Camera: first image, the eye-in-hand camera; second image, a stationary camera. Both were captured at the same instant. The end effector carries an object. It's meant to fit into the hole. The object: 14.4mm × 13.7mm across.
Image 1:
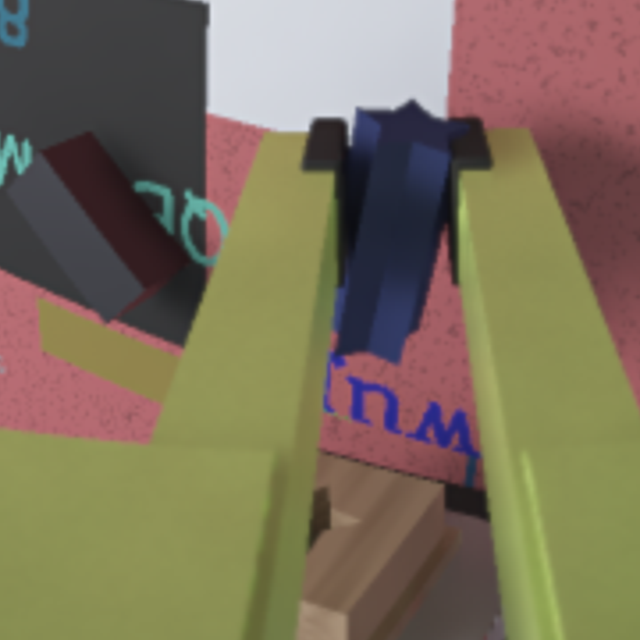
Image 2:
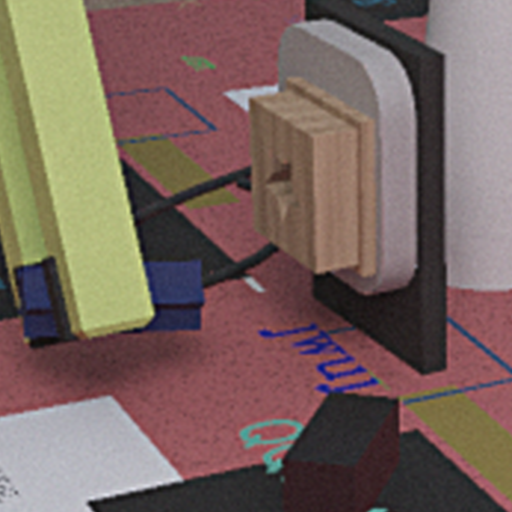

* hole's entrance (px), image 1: (300, 516)
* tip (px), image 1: (367, 333)
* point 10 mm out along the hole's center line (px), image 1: (296, 459)
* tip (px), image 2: (198, 292)
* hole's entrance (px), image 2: (282, 184)
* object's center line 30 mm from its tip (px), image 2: (45, 298)
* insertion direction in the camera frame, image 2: [0.79, -0.20, 0.58]
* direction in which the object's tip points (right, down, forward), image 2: [0.90, -0.04, 0.42]
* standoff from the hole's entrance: 19.1 mm
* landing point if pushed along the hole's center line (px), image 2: (284, 274)
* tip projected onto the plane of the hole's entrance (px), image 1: (370, 441)

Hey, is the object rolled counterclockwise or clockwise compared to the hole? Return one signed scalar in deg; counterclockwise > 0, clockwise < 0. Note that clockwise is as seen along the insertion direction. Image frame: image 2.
24.9

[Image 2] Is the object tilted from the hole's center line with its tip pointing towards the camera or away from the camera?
towards

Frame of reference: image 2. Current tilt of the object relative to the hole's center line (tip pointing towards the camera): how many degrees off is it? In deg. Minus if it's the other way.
11.0

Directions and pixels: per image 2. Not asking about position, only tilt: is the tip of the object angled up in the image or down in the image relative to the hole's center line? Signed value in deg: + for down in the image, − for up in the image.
9.7

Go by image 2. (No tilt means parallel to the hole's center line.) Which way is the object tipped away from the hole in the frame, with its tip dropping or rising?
dropping

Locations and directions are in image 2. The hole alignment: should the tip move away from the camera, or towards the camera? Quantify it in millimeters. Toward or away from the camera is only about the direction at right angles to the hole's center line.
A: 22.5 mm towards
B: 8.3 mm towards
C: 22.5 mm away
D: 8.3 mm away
B

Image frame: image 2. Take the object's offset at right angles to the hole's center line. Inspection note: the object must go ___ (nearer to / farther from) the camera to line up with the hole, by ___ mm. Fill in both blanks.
Nearer to, 8.3 mm
